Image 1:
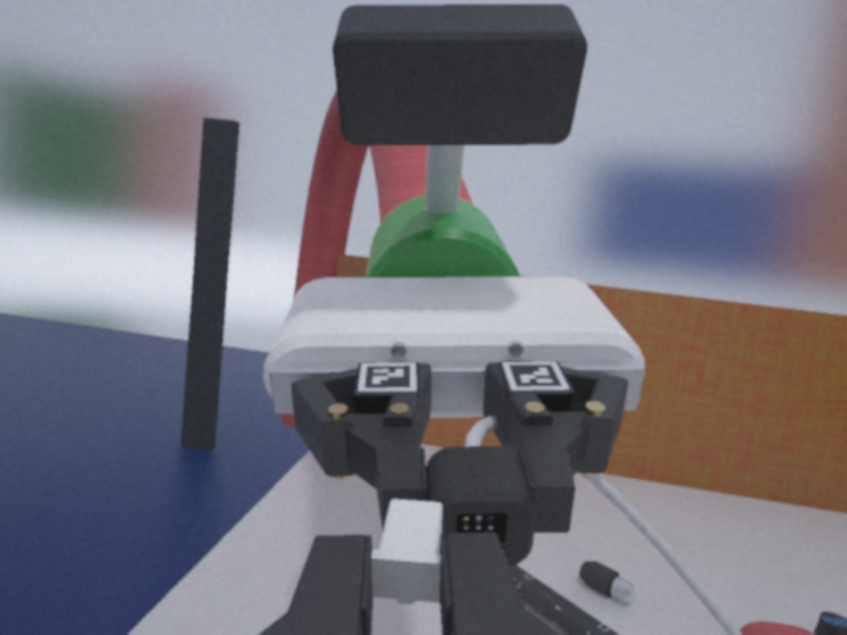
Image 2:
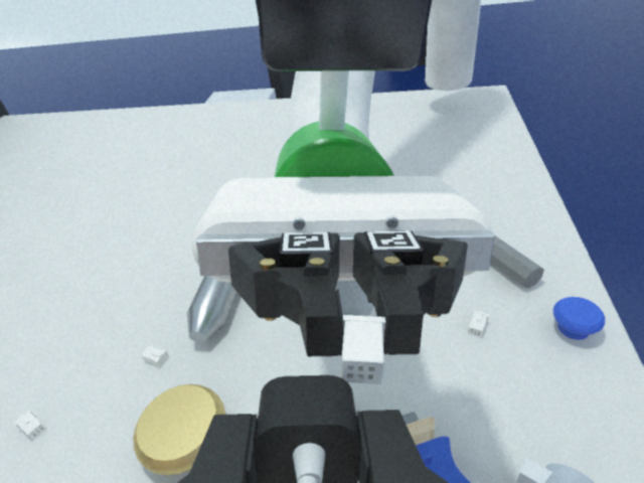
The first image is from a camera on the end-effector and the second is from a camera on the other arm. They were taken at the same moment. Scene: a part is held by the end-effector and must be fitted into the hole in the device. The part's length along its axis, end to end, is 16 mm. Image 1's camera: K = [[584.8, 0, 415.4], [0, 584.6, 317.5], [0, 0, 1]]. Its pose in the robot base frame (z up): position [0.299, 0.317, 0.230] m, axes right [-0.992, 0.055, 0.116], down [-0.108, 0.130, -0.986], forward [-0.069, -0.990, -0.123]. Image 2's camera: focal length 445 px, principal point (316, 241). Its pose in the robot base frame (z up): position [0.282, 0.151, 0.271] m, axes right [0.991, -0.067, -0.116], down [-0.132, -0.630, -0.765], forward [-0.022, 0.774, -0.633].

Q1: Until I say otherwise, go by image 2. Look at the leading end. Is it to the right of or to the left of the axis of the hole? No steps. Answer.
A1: right
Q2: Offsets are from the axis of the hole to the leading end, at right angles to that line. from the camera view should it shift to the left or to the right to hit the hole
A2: to the left
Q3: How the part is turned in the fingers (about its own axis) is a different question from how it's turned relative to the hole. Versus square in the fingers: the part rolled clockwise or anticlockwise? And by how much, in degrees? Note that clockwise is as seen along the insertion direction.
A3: 0°
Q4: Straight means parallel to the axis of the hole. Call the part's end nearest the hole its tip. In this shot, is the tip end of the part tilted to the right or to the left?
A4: It's tilted to the left.
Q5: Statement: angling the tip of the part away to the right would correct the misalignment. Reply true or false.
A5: true
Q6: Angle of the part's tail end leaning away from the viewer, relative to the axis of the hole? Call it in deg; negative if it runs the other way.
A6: -4
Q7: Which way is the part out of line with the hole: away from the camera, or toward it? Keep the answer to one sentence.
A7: It is out of line toward the camera.
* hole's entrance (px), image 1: (481, 528)
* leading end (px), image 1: (416, 516)
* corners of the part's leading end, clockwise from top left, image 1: (390, 498), (442, 501), (441, 535), (390, 531)
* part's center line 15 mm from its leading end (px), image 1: (406, 574)
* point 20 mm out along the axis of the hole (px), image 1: (496, 616)
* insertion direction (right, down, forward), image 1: [-0.02, -0.40, 0.92]
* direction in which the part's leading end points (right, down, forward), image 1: [0.11, -0.32, 0.94]
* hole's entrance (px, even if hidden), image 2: (307, 398)
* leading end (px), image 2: (362, 372)
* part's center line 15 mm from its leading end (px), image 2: (362, 331)
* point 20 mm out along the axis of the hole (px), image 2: (306, 347)
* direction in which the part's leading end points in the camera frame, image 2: [-0.10, 0.47, -0.88]
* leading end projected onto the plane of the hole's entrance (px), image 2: (363, 379)
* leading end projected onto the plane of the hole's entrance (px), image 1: (415, 508)
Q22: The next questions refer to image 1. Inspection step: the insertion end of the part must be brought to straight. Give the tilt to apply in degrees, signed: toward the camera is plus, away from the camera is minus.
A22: 6°
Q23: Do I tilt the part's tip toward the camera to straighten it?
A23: Yes.
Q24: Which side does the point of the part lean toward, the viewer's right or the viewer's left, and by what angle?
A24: The viewer's right, 7°
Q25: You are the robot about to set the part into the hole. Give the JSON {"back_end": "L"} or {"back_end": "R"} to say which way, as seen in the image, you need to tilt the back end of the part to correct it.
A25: {"back_end": "R"}
